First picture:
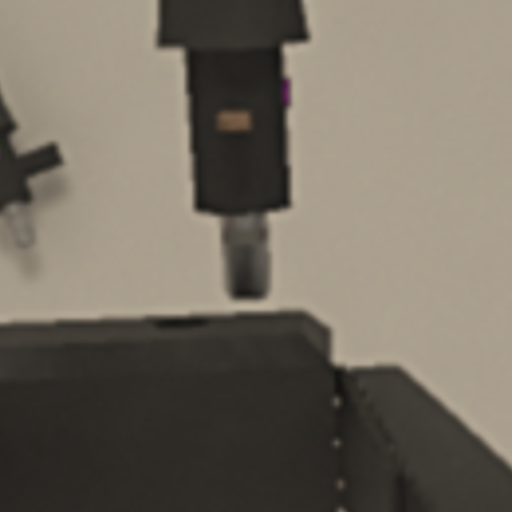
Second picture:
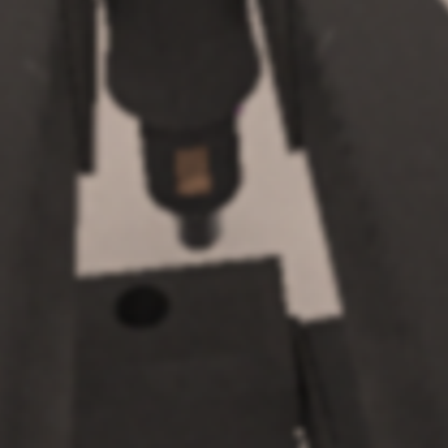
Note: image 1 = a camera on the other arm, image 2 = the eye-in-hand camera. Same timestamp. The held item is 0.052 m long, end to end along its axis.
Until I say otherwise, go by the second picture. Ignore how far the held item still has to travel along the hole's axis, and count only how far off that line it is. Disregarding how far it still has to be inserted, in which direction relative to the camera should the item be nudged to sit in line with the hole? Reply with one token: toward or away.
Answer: toward
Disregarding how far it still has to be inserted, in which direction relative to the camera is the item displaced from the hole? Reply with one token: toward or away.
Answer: away
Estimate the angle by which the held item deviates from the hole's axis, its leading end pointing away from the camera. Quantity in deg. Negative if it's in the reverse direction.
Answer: 0.0
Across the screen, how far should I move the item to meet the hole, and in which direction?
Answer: 5.7 mm to the left
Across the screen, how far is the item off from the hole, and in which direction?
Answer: 5.7 mm to the right
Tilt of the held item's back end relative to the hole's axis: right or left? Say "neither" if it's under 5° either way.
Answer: neither
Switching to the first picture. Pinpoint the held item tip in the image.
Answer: [248, 298]
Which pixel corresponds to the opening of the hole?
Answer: [181, 323]
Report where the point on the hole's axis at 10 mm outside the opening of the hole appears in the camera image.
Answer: [173, 204]
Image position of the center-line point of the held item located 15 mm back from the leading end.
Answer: [238, 124]
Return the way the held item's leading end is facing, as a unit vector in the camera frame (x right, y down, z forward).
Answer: [0.04, 0.95, 0.30]
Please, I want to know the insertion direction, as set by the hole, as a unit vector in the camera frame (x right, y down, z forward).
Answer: [0.04, 0.95, 0.30]
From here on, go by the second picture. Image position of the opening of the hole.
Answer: [141, 306]
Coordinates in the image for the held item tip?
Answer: [199, 237]
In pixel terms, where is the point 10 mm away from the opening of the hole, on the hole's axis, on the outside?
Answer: [132, 232]
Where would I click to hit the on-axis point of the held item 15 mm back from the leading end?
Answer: [188, 123]
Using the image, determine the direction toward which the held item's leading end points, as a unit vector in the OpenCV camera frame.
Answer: [0.00, 0.73, 0.68]
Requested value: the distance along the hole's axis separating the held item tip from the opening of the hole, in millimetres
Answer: 0.6
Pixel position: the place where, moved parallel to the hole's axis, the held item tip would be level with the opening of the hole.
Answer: [200, 242]
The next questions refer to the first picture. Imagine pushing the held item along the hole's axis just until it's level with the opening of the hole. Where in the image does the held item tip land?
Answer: [249, 305]
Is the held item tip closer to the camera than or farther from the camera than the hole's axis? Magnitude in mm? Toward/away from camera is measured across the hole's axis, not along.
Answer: 6.1 mm farther
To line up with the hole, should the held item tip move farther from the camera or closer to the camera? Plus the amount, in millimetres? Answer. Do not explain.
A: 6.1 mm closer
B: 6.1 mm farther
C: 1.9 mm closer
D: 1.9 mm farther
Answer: A
